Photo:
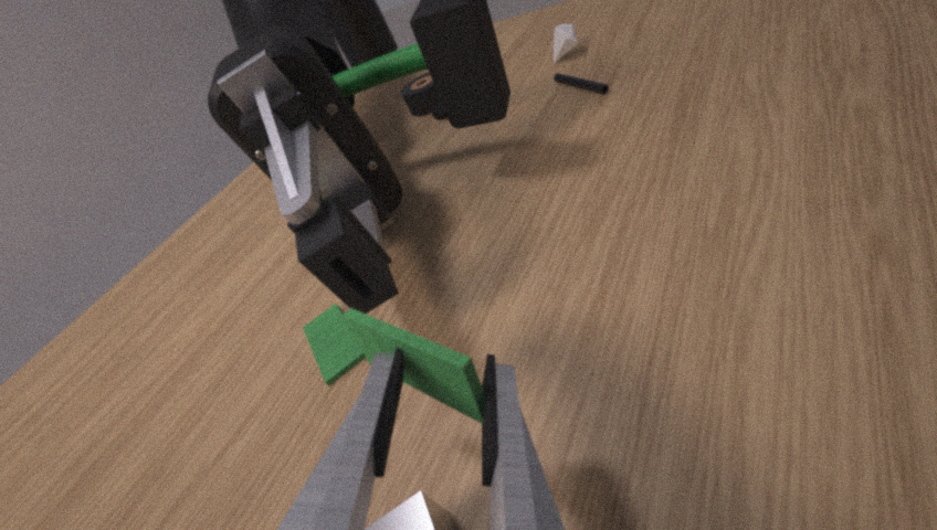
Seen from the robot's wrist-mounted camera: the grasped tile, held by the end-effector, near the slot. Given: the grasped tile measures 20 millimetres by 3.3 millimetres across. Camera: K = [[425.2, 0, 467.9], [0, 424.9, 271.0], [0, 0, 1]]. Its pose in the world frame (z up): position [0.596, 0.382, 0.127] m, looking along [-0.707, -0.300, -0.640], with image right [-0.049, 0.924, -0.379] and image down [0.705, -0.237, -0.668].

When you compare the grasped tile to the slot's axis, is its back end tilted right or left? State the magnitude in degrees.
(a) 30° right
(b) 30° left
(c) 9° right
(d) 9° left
a
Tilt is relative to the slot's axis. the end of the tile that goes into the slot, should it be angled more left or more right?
right
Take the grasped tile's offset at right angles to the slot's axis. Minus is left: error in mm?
-2 mm
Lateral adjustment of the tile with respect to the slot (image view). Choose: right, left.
Right
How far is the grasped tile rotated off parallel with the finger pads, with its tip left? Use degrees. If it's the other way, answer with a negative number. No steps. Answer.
+48
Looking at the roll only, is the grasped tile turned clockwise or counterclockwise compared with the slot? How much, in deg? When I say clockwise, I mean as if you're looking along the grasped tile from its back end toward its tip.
Clockwise, 16°
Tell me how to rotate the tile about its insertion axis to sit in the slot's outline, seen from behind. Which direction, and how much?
Counterclockwise, 16 degrees
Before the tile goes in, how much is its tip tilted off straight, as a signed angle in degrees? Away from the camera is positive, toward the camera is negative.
+17°
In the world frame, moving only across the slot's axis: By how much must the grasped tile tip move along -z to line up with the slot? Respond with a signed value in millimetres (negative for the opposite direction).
0
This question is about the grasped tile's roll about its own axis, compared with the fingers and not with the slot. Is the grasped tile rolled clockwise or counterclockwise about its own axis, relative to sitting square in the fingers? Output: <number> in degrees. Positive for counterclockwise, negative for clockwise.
+32
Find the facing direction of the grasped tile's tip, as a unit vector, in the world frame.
[-0.54, -0.84, 0.01]
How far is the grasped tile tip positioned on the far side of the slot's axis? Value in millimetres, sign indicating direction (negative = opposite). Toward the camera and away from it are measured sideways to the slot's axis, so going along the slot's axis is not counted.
+1
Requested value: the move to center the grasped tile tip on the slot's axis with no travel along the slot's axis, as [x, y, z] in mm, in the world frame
[-0.8, 1.9, 0.2]
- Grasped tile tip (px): [360, 337]
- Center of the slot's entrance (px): [352, 279]
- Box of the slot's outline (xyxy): [327, 256, 375, 300]
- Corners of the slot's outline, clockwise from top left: [327, 263], [338, 256], [375, 293], [365, 300]
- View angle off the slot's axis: 39°
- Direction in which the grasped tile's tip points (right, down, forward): [-0.76, -0.18, 0.63]
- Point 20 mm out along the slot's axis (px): [363, 320]
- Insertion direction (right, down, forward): [-0.35, -0.60, 0.72]
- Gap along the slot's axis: 25 mm
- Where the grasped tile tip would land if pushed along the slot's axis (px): [347, 282]
